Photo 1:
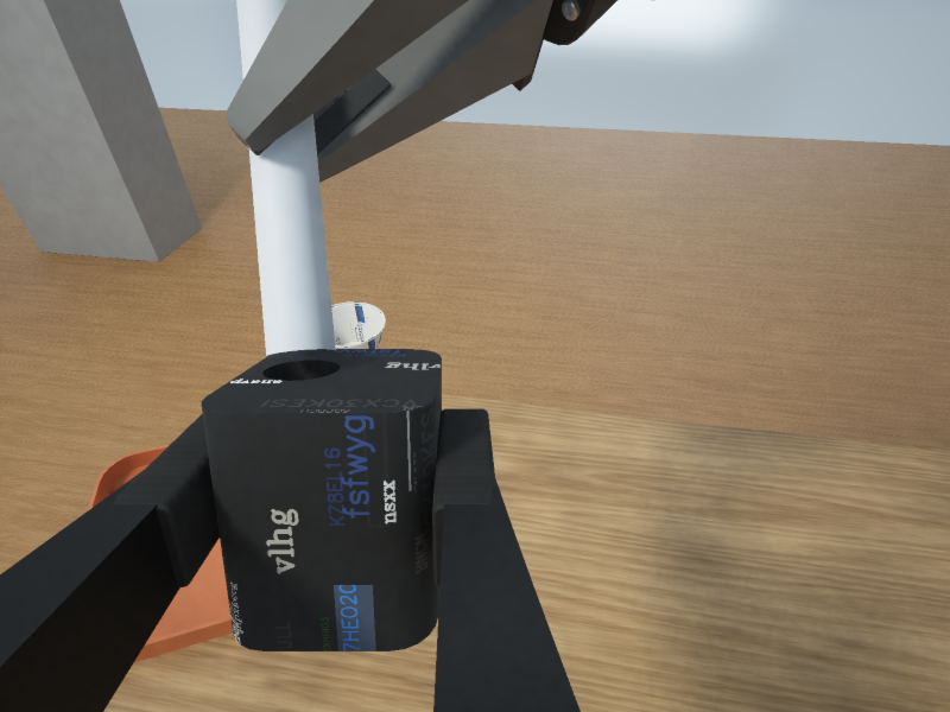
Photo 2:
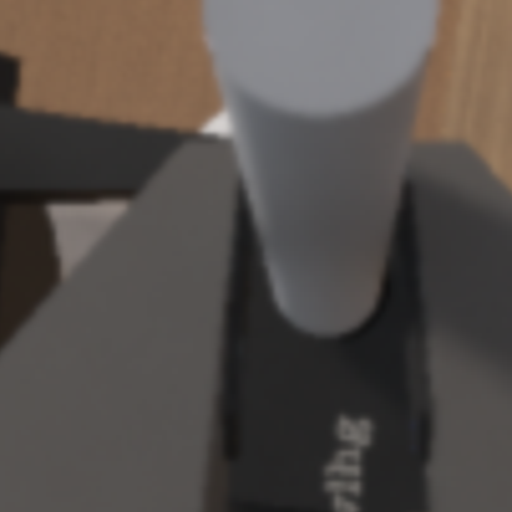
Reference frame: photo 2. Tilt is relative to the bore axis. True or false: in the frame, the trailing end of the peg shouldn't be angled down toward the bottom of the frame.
False
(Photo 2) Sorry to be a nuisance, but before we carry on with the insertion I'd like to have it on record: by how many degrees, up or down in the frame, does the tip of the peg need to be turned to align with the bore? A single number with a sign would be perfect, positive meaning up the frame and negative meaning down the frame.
+9°
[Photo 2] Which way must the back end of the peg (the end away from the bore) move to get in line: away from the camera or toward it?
Away from the camera
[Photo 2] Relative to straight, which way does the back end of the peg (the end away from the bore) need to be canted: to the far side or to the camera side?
Far side
